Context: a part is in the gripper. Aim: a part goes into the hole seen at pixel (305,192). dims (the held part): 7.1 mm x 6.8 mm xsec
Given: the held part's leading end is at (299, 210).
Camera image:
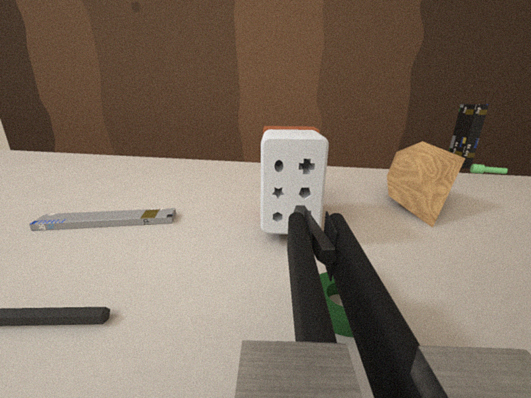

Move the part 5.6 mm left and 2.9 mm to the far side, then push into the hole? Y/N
No. That move goes the wrong way. Swing the part's tail end 7 deg left and 3 deg to the far side, pivoting on its tip. Move the part 5.6 mm right and 2.9 mm to the far side. Then guide it straight in.

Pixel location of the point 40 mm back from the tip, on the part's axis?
(321, 245)

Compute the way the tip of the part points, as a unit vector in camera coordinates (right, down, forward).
[-0.07, -0.27, 0.96]

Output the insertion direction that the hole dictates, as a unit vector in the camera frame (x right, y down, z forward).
[0.03, -0.35, 0.94]

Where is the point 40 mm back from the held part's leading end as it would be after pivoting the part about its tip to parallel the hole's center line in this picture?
(310, 253)

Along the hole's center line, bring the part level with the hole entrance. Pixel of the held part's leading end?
(295, 191)
